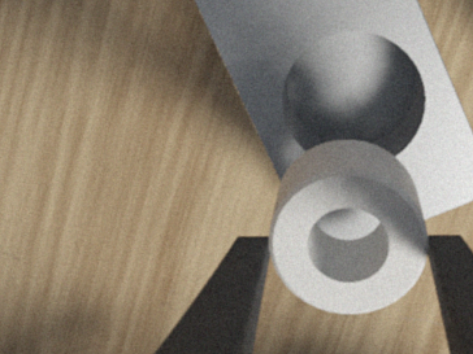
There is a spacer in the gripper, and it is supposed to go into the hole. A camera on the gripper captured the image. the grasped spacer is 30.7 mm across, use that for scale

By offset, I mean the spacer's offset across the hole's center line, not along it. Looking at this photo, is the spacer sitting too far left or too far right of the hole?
It's sitting too far left.
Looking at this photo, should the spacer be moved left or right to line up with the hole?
It should be moved right.
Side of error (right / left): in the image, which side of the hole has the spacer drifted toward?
Left
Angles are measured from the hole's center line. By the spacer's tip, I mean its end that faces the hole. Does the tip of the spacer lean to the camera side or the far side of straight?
It leans to the camera side, by 2°.
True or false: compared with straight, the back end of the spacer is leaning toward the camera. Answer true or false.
false
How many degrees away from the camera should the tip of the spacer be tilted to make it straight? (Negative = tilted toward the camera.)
2°
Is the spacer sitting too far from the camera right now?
Yes
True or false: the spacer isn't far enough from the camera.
False
